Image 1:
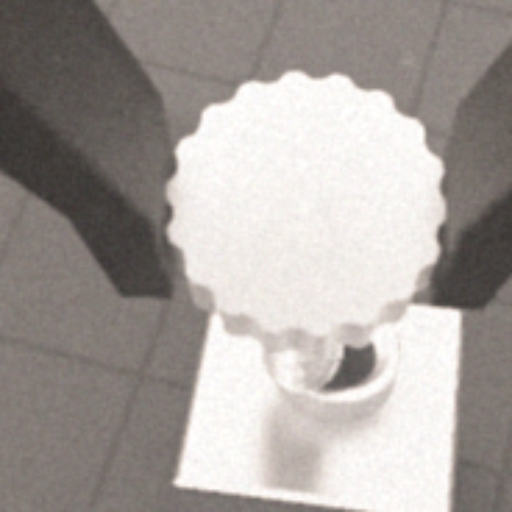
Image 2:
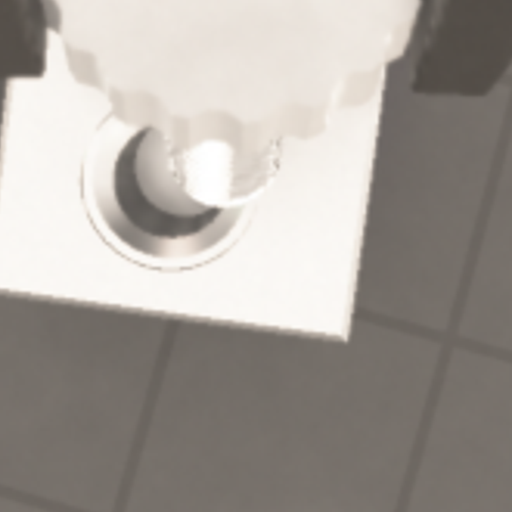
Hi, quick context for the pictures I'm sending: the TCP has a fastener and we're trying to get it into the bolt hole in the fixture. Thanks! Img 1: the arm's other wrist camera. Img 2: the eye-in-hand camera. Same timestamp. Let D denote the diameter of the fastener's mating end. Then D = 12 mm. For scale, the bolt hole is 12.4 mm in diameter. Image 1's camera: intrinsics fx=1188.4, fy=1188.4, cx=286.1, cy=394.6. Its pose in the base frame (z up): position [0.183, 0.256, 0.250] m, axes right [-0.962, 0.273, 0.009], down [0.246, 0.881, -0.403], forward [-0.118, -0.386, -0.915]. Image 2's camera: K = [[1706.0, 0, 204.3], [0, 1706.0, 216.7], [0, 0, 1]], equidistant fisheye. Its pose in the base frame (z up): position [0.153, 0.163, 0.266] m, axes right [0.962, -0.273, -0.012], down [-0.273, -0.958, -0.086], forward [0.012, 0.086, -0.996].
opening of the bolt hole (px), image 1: (337, 346)
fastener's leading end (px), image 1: (300, 354)
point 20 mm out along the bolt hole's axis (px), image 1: (347, 260)
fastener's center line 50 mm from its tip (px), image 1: (305, 222)
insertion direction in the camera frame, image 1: [-0.03, 0.55, 0.84]
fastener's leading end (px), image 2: (224, 152)
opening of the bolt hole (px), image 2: (170, 180)
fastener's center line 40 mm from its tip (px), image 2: (229, 11)
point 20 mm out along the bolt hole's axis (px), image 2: (158, 192)
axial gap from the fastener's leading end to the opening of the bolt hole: 2 mm
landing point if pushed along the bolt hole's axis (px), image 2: (224, 151)
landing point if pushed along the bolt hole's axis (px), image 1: (300, 362)

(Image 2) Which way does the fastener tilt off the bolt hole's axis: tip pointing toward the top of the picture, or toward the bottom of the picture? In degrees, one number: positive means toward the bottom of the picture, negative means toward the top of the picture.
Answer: 19

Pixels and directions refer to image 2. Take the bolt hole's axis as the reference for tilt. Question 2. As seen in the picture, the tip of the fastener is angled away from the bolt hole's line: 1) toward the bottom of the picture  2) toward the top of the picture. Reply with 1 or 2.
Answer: 1

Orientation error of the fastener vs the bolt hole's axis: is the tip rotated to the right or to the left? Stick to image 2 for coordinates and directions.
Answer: left

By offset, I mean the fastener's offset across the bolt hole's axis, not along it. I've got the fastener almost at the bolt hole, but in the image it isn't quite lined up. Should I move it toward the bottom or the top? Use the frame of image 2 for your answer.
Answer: bottom

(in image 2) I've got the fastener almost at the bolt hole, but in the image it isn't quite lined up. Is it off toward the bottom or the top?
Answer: top
